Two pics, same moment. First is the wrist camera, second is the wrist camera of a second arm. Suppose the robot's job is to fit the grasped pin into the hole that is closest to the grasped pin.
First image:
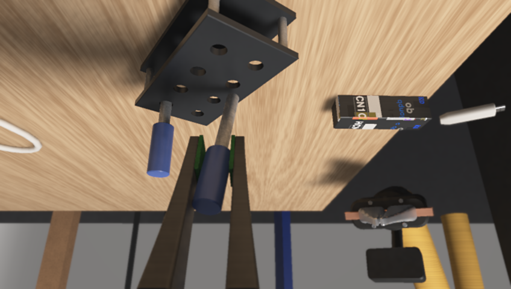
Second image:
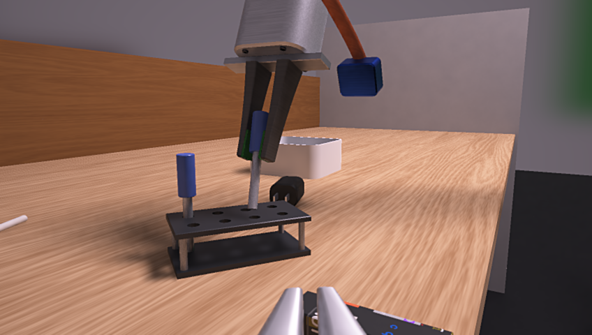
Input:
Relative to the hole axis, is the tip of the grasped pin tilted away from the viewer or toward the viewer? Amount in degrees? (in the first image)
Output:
away, 20 degrees
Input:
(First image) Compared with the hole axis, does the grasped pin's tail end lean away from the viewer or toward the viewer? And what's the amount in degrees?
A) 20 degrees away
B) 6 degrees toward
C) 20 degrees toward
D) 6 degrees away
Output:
C
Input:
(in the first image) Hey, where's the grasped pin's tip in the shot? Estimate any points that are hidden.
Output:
[233, 97]
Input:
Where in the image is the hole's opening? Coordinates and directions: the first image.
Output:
[232, 84]
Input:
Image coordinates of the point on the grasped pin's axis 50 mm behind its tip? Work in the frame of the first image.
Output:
[216, 164]
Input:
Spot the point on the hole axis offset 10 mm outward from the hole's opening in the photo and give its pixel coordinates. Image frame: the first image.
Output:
[232, 99]
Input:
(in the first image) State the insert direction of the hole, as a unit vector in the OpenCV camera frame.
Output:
[0.00, -0.92, 0.38]
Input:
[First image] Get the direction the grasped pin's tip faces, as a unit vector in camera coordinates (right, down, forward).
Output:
[0.11, -0.73, 0.67]
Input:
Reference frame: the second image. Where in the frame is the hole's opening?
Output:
[254, 217]
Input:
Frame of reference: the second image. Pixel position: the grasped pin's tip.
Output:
[252, 209]
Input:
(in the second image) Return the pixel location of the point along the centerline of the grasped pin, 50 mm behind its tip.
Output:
[258, 143]
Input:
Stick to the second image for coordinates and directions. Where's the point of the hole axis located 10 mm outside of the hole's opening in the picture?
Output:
[254, 204]
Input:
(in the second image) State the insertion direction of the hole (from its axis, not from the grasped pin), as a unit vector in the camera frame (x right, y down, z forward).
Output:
[0.00, 0.99, 0.15]
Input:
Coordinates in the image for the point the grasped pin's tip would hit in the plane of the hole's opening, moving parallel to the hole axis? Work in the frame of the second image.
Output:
[252, 218]
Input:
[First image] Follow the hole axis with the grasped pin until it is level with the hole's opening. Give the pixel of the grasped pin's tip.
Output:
[233, 87]
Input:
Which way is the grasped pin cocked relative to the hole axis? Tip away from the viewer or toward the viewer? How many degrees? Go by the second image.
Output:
toward, 20 degrees
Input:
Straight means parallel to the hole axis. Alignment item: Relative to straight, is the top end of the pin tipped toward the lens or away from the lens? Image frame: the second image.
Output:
The top end is tipped 20° away from the lens.
